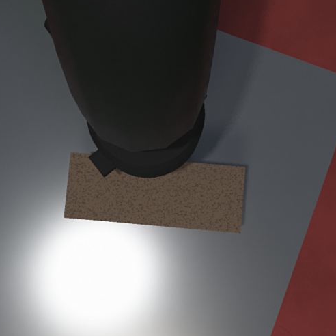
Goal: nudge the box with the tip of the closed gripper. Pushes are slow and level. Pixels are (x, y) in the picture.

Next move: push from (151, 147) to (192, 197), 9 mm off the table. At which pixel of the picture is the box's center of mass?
(155, 194)

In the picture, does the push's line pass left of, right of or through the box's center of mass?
Right of it

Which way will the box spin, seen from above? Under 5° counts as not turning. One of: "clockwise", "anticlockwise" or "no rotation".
clockwise
